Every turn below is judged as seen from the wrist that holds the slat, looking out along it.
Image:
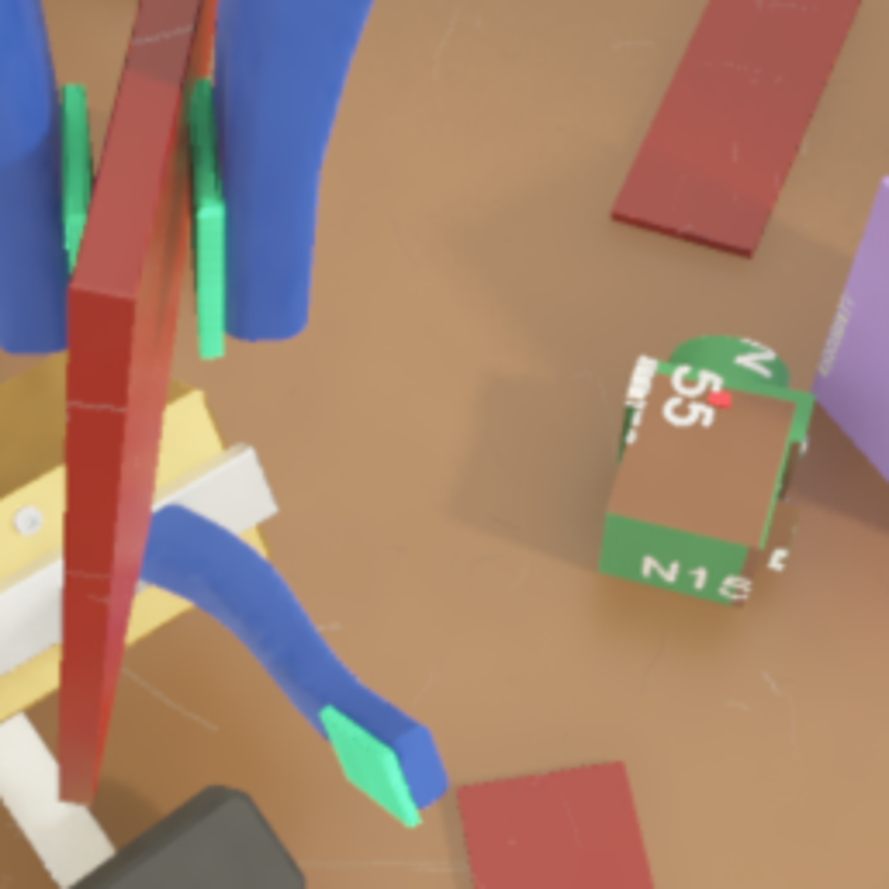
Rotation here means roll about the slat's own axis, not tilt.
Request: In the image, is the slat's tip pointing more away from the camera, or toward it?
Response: Away

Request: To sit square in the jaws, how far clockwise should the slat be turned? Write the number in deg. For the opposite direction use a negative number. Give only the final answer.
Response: -13
